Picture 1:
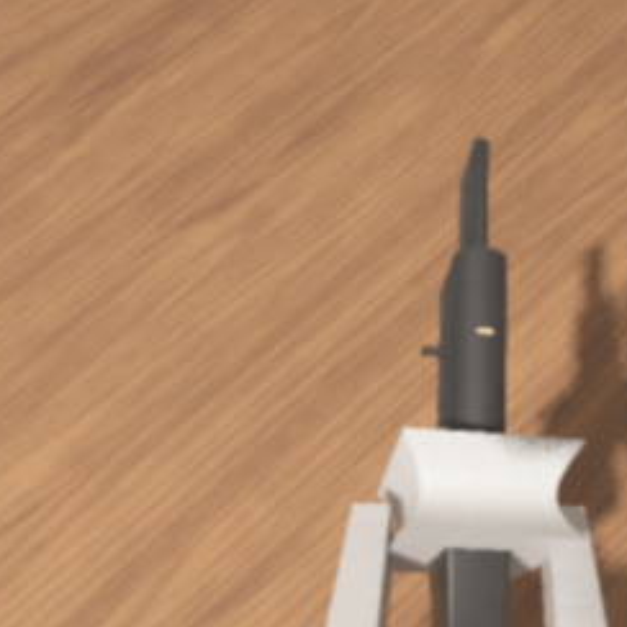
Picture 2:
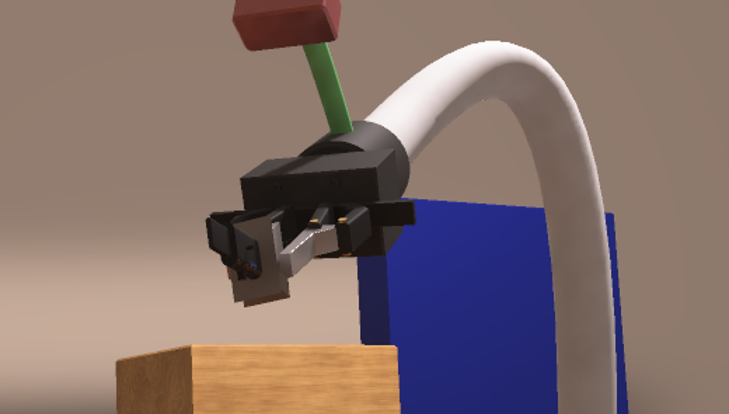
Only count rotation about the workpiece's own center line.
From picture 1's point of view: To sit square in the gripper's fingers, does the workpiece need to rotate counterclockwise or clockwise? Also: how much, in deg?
10° counterclockwise
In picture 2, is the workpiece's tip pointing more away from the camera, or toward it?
Toward
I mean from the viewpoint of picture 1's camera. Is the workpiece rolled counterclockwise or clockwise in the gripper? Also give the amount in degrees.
10° clockwise
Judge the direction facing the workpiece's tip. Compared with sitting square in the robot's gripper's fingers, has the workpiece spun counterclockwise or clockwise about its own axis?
Counterclockwise
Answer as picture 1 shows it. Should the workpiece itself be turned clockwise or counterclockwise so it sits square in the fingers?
Counterclockwise
